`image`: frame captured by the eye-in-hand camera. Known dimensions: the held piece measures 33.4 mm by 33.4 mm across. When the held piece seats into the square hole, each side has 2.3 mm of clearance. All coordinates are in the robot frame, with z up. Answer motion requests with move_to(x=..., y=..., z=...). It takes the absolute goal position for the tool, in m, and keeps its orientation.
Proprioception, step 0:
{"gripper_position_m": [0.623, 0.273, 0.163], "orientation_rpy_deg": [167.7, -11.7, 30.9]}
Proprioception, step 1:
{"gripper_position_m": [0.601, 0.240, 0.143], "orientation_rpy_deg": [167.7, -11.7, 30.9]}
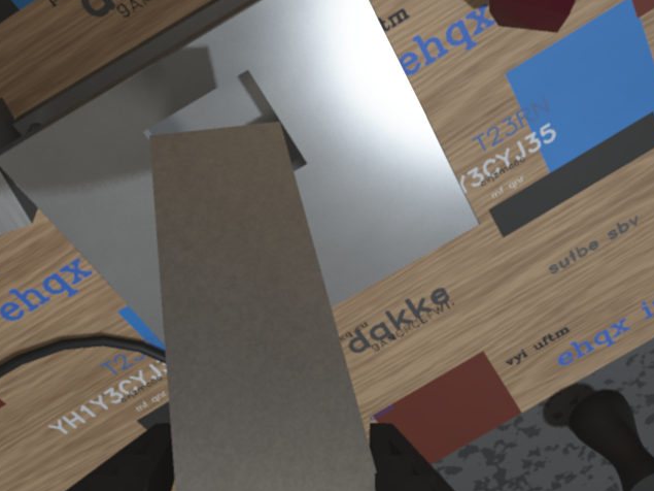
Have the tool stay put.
move_to(x=0.601, y=0.240, z=0.143)
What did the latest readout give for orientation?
[167.7, -11.7, 30.9]
